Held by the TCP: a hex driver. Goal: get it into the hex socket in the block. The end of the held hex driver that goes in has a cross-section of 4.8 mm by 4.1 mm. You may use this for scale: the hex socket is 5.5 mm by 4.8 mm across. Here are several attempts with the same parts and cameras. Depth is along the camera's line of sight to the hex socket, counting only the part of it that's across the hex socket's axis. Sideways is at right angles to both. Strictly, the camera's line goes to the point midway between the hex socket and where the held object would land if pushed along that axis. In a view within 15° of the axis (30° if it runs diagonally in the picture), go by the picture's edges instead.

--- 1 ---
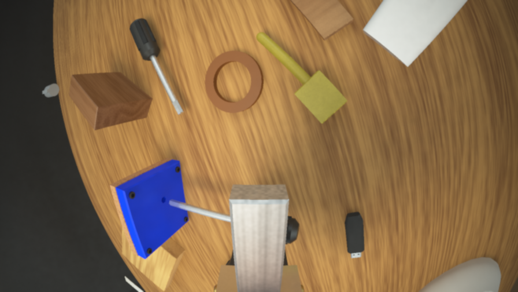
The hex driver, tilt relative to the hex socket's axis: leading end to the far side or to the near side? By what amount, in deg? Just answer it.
0.0 degrees

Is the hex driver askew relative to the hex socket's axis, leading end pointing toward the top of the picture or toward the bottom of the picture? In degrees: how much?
0.0 degrees
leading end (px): (170, 202)
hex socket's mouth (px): (163, 199)
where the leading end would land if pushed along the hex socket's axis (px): (163, 199)

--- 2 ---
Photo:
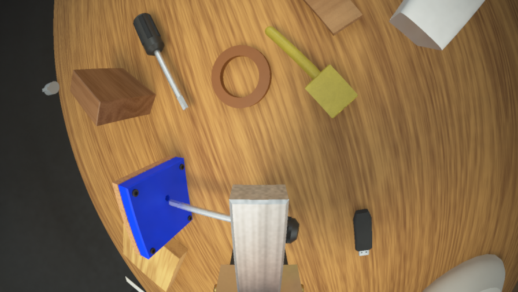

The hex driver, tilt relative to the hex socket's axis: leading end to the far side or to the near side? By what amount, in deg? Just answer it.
near side, 0.2 degrees

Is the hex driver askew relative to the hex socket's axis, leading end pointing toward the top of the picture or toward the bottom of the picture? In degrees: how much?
down, 0.1 degrees
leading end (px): (170, 202)
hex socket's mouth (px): (167, 198)
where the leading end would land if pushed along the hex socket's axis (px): (168, 201)

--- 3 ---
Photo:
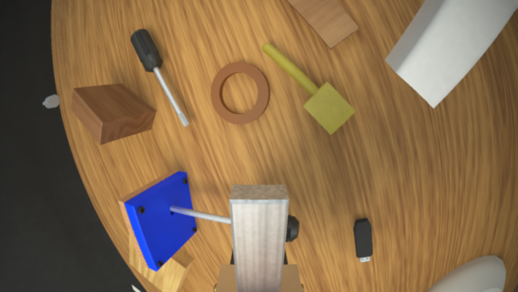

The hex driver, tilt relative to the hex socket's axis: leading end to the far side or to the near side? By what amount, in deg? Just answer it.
far side, 1.1 degrees

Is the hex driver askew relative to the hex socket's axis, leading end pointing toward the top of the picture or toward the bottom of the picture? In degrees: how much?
down, 1.7 degrees
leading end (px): (171, 208)
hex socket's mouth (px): (172, 212)
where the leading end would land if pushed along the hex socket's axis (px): (171, 207)

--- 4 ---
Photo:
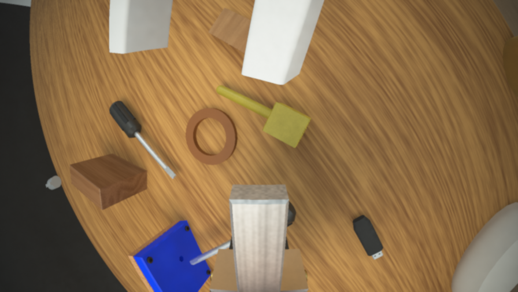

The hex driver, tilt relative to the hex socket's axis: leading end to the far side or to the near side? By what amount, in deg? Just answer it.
far side, 10.4 degrees

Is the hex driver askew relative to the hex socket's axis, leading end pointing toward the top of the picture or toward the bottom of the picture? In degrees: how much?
down, 18.2 degrees
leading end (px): (191, 262)
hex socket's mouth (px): (181, 258)
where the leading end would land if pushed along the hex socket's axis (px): (182, 261)

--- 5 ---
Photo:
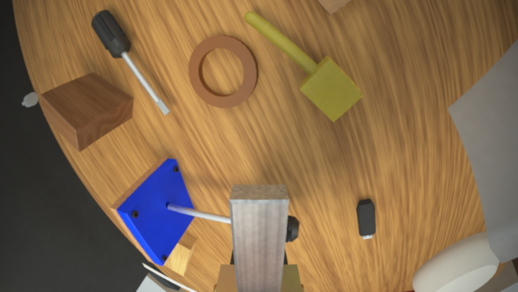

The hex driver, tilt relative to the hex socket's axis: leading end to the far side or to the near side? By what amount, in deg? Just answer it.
0.0 degrees

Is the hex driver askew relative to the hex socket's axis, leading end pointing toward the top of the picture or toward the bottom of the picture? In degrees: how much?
0.0 degrees
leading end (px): (169, 206)
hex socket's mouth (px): (167, 204)
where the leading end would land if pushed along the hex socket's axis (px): (169, 206)

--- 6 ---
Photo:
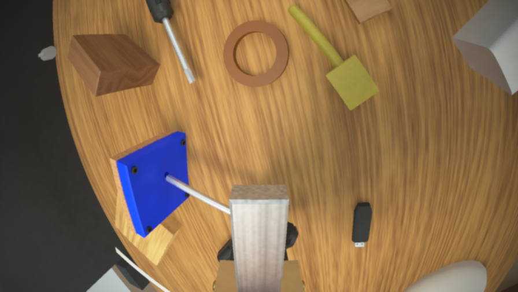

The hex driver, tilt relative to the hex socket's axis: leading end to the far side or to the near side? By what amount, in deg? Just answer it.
near side, 7.2 degrees

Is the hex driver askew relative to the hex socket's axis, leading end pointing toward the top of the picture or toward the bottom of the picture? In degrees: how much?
up, 8.1 degrees
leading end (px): (167, 177)
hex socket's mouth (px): (166, 174)
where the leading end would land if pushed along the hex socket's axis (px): (163, 175)

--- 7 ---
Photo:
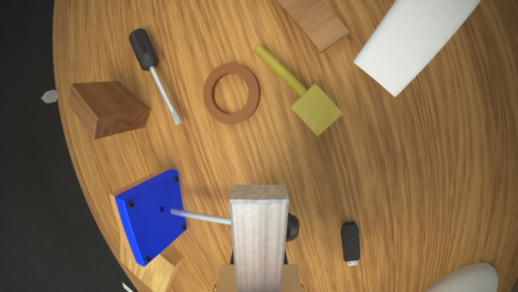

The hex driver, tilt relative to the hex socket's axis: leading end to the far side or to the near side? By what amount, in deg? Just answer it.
far side, 3.5 degrees

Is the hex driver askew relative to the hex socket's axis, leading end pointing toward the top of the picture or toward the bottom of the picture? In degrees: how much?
down, 4.3 degrees
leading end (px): (172, 210)
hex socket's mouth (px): (162, 208)
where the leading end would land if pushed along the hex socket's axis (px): (163, 208)

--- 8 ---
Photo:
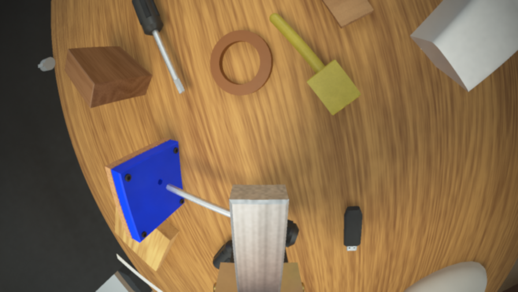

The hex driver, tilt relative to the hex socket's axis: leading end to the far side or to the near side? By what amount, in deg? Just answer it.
near side, 4.0 degrees

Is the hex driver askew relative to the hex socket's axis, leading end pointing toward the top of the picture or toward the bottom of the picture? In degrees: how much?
up, 4.4 degrees
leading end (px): (167, 186)
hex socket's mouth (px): (160, 181)
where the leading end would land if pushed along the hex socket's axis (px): (158, 183)
